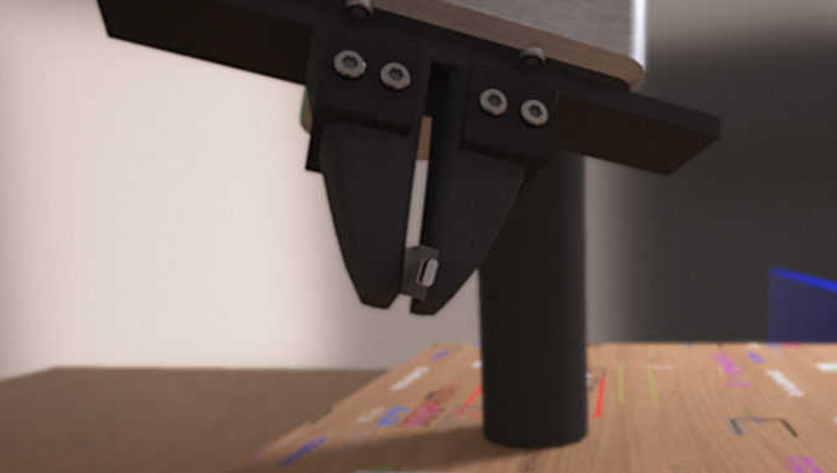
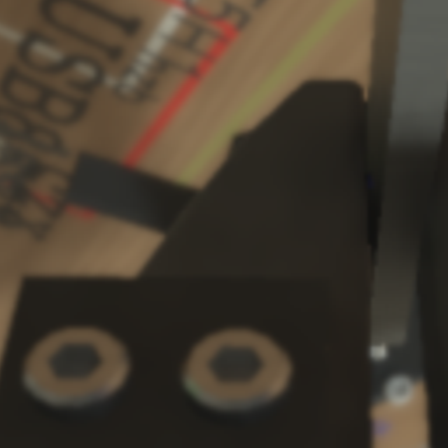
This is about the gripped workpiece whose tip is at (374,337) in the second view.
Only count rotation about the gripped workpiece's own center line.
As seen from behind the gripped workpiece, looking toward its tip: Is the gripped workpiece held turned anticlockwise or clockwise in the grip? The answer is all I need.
Anticlockwise
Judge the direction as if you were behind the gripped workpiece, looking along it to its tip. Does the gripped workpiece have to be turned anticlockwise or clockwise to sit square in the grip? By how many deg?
6.1° clockwise
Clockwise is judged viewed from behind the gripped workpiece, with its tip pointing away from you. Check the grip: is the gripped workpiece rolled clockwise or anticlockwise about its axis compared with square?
Anticlockwise
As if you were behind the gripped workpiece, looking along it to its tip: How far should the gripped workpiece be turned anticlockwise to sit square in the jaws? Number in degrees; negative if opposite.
-6.1
